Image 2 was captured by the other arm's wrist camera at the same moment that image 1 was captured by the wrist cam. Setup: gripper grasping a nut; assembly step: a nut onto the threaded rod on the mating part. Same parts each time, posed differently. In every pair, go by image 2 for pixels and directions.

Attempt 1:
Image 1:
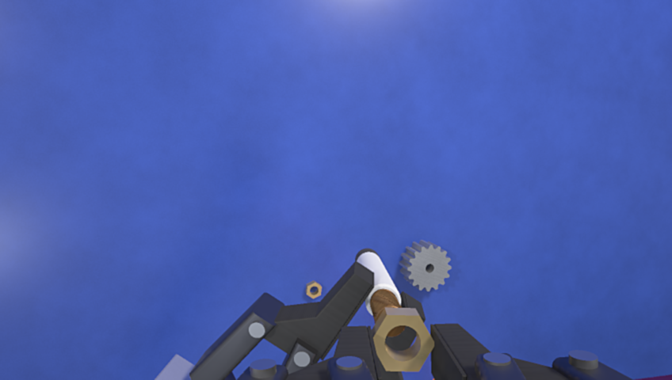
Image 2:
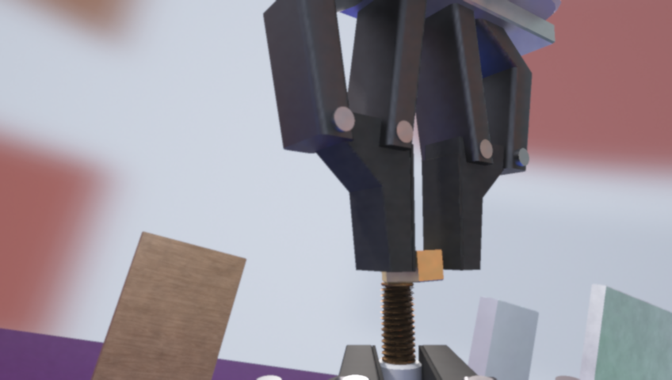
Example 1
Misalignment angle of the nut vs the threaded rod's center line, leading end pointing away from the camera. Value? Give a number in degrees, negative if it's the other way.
0
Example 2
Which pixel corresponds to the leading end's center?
(412, 281)

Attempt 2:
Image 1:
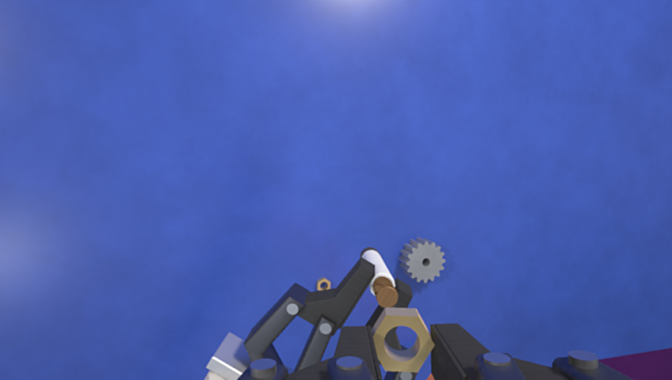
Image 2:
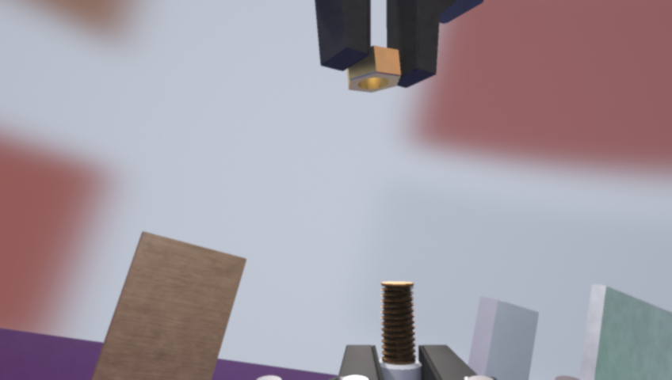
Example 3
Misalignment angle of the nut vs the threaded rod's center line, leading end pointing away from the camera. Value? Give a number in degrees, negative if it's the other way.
2
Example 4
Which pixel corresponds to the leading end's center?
(373, 83)

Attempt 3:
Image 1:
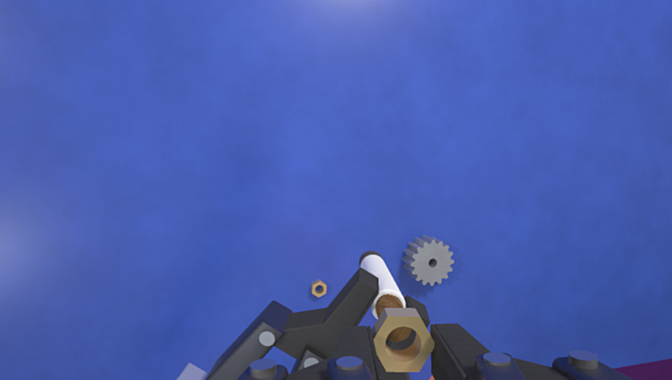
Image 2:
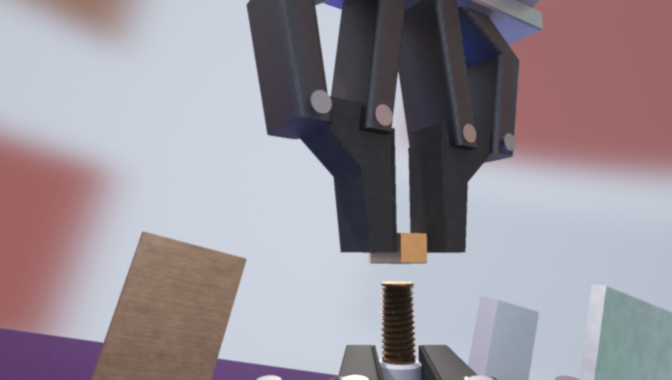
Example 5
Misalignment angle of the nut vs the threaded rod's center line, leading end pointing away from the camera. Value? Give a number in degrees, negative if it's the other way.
0
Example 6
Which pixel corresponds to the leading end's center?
(396, 263)
